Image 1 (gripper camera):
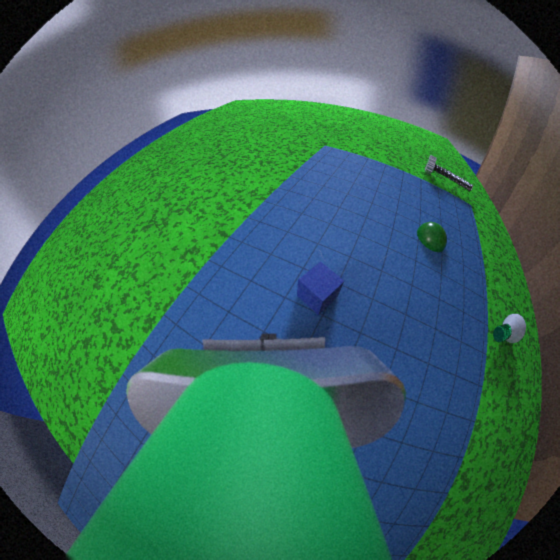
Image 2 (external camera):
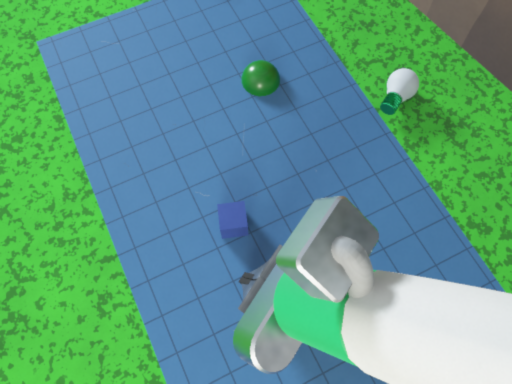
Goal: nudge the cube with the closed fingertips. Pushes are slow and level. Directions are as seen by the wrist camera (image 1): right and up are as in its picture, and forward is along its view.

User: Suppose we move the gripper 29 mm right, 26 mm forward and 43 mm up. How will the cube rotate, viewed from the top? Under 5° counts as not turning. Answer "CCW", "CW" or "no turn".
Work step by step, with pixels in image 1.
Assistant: The push goes from (269, 344) to (306, 283).
In image 1, it goes mostly up.
The center of mass is at (319, 288).
The push's line passes left of the center of mass.
Pushing up, left of the center of mass, turns it clockwise.
Answer: CW
